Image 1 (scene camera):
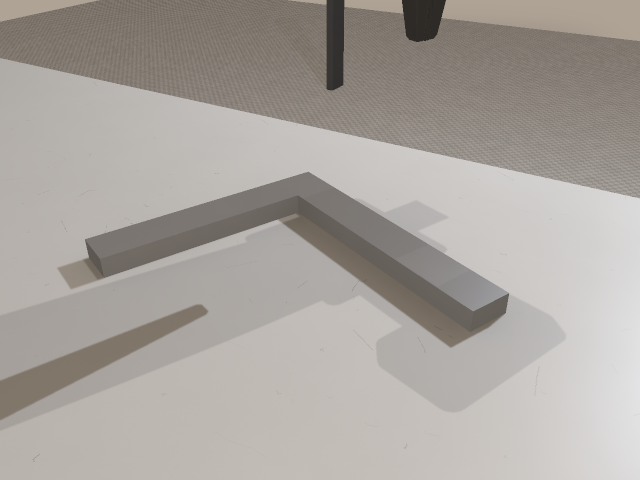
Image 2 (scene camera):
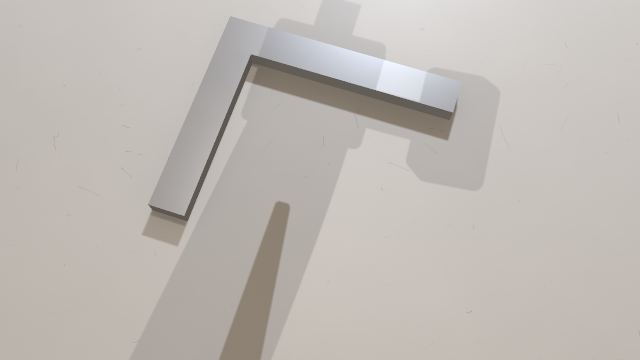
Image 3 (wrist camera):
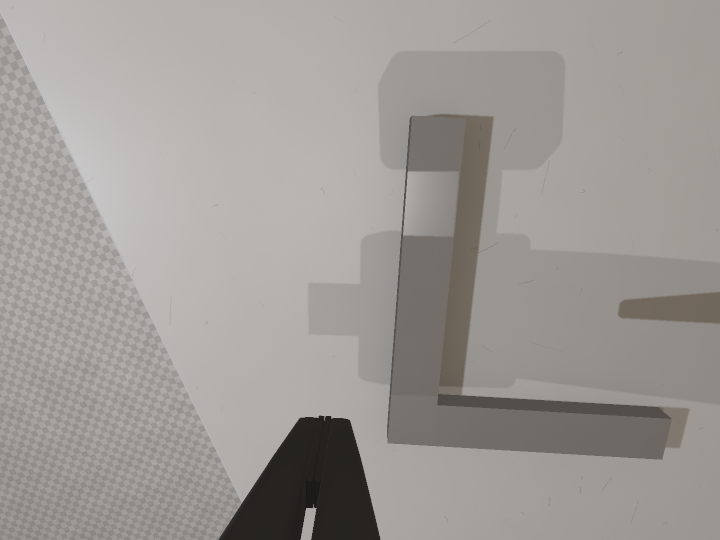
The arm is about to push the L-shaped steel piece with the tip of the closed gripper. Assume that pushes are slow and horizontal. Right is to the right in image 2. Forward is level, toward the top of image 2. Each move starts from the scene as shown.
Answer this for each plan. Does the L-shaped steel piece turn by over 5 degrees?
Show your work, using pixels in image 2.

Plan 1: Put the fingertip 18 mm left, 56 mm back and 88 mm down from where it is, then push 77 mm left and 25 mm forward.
Center of mass: (282, 93)
Path: (304, 97) to (177, 60)
Looking along the push, its line passes 2 mm right of the center of mass.
That leaves almost no lever to turn it.
Answer: No

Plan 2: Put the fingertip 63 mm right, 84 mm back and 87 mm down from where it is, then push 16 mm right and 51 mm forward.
Center of mass: (282, 93)
Path: (443, 141) to (465, 64)
Looking along the push, its line passes 99 mm right of the center of mass.
Pushing on the right turns it counterclockwise.
Answer: Yes

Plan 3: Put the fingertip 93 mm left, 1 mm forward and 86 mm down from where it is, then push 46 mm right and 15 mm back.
Center of mass: (282, 93)
Path: (184, 13) to (257, 34)
Looking along the push, its line passes 33 mm left of the center of mass.
Pushing on the left turns it clockwise.
Answer: Yes
